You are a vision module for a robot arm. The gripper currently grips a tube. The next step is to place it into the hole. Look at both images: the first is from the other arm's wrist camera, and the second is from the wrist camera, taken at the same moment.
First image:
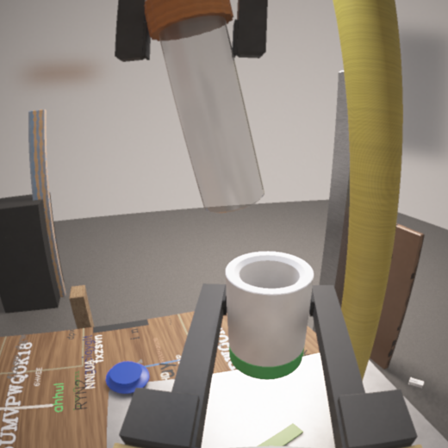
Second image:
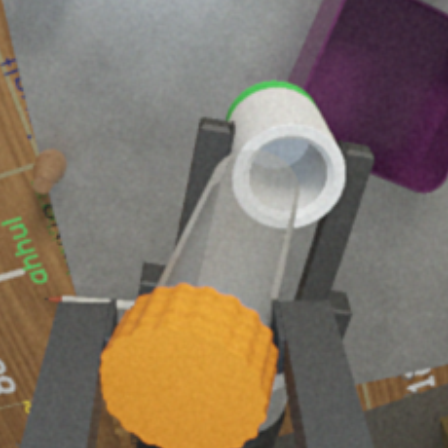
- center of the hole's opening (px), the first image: (269, 270)
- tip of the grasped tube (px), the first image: (234, 201)
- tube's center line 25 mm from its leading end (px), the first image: (220, 144)
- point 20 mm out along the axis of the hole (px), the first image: (271, 227)
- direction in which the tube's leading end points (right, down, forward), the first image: [0.20, 0.88, 0.42]
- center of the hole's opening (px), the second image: (289, 178)
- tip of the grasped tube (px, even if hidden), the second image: (255, 190)
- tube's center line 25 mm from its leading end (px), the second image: (240, 232)
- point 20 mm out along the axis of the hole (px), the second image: (297, 205)
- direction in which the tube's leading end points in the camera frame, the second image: [0.25, -0.42, 0.87]
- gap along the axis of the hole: 29 mm
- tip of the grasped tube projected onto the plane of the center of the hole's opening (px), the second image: (247, 152)
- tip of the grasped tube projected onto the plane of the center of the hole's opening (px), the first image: (235, 262)

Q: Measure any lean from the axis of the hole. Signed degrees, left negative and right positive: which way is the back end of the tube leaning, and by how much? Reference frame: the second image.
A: -13.9°

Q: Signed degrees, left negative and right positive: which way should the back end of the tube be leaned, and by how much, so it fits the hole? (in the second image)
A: +13.9°

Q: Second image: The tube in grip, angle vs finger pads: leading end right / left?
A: right

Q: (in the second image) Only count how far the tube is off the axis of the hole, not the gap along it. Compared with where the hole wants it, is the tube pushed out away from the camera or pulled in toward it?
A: Pulled in
